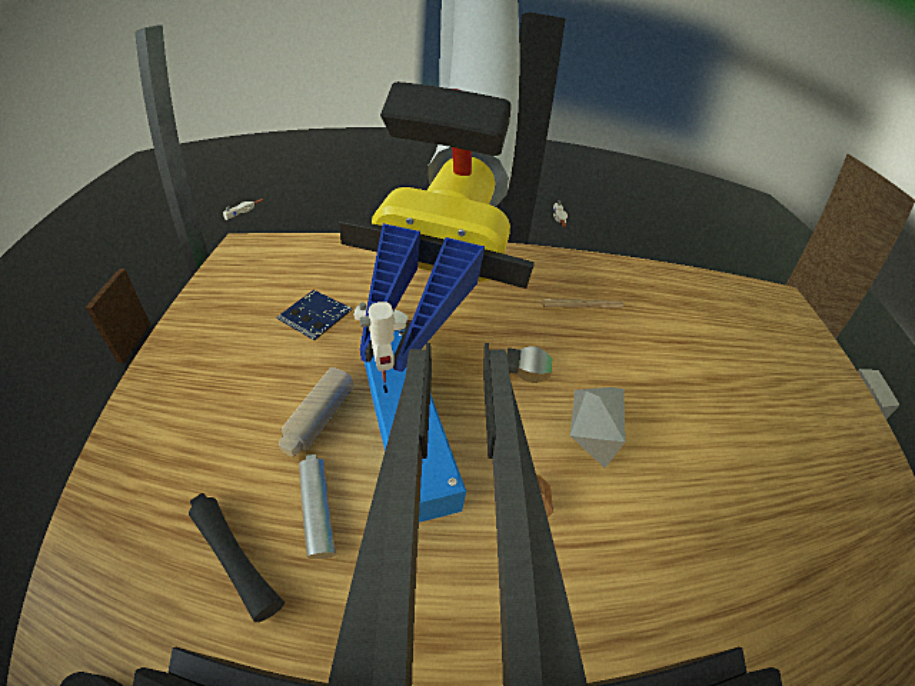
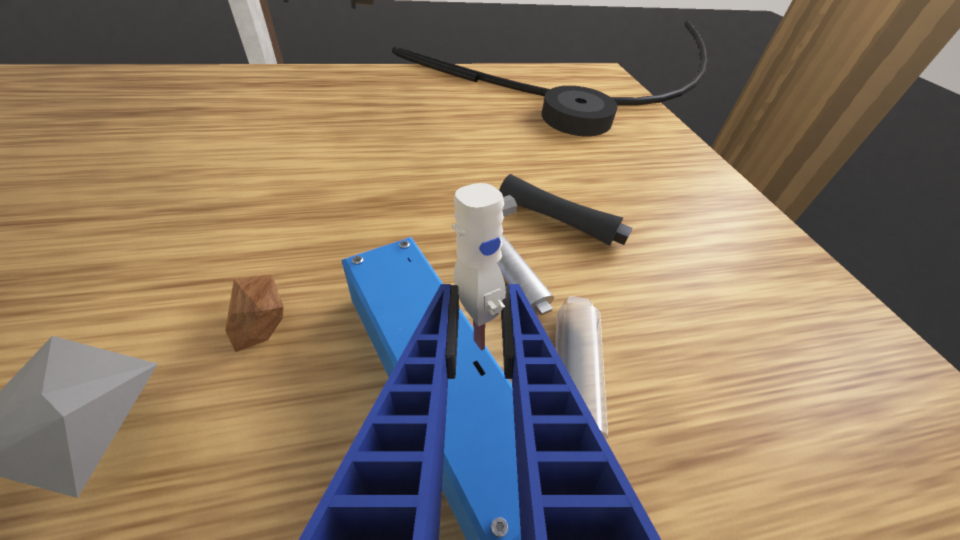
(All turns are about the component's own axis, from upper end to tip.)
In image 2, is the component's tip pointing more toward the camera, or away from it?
away
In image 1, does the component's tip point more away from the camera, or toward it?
away
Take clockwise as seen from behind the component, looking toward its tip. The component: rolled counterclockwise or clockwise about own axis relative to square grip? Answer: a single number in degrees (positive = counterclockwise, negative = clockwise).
31
